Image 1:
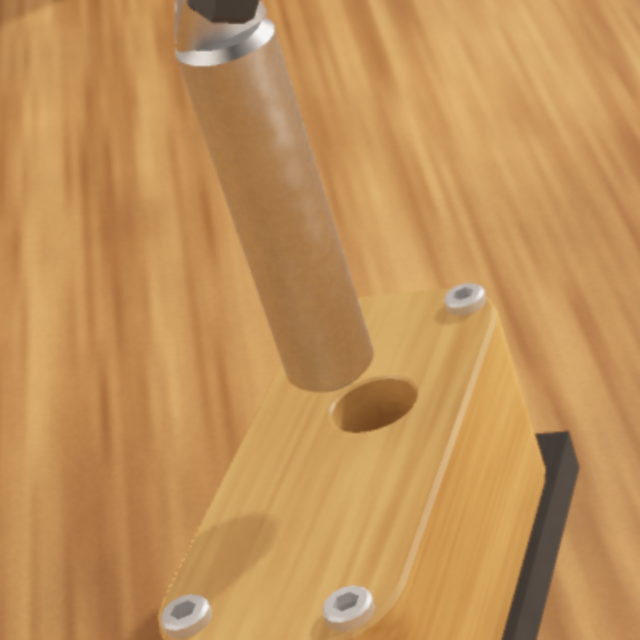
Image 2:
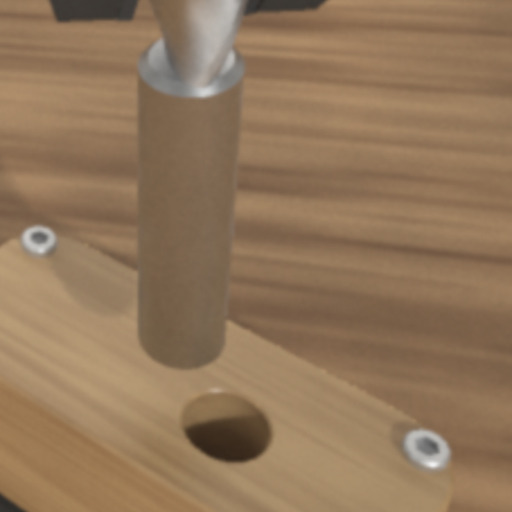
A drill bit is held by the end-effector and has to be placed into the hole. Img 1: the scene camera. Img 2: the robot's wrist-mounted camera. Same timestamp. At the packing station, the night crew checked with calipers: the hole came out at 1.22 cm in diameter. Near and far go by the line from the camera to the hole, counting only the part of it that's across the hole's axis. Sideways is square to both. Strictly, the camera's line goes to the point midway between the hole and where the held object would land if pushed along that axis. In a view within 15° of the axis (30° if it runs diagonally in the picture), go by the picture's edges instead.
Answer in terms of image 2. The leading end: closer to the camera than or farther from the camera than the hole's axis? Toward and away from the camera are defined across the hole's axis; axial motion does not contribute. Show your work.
Image 2: leading end at (181, 341), hole at (226, 425)
Image 1: leading end at (332, 368), hole at (373, 403)
Let g be the gap along the axis, d the offset away from image 2's camera, and s the offset to the right in image 2
s ≈ -8.1 mm
In image 2 it looks 9.5 mm out along the axis: 0.61 g + 0.79 d + 0.03 s = 9.5
In image 1 it looks 6.1 mm out along the axis: 0.84 g + 0.05 d + 0.54 s = 6.1
Solving: g = 12.3 mm, d = 2.8 mm
So: Farther

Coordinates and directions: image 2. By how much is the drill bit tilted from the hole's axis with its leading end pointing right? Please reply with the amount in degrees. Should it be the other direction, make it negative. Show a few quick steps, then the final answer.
Leading end at (181, 341)
50 mm back along its center line: (190, 64)
If it were straight, that would be at (229, 61)
The difference has a component of 36.7 px left
At about 9.12 px/mm, that's 36.7 / 9.12 = 4.0 mm
Its back end leans asin(4.0 / 50) = 5° that way, so its leading end points right
So: 5

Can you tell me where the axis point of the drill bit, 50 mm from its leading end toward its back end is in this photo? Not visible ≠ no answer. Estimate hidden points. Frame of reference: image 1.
(224, 39)

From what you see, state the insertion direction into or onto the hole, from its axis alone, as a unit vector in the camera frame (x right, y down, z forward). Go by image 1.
[0.24, 0.85, 0.47]

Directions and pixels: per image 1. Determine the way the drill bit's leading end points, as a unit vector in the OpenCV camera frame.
[0.20, 0.82, 0.54]

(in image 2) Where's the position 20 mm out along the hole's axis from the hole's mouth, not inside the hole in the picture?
(246, 335)

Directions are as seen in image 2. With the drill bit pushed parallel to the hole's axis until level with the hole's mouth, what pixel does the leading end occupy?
(171, 394)

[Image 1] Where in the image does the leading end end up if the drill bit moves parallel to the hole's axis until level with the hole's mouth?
(358, 442)
